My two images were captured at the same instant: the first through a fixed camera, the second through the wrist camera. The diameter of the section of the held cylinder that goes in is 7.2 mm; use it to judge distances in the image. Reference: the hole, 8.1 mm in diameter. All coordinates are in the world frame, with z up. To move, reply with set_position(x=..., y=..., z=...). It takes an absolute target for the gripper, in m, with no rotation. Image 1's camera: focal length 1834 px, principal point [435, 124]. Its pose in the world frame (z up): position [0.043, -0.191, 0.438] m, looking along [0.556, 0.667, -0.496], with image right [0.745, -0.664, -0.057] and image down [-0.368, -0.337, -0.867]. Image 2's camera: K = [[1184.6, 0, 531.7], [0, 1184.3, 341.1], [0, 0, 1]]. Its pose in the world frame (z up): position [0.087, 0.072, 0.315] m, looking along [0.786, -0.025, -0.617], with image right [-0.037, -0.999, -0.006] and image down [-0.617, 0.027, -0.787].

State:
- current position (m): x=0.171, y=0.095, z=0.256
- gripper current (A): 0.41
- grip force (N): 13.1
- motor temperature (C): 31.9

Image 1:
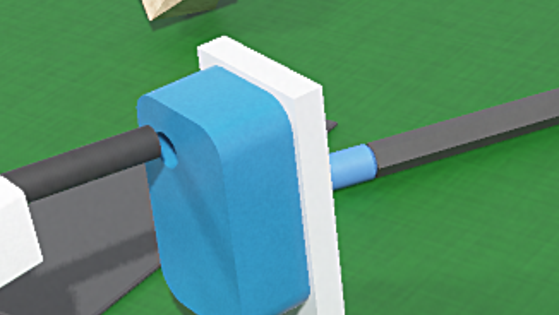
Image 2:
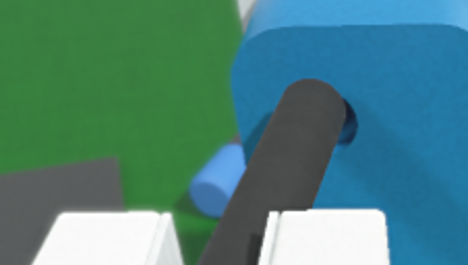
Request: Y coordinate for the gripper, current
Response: 0.095

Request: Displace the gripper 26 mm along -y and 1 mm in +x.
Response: set_position(x=0.172, y=0.069, z=0.256)

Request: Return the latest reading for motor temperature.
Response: 31.9 C

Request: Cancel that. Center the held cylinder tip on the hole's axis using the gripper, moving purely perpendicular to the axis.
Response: set_position(x=0.171, y=0.095, z=0.253)
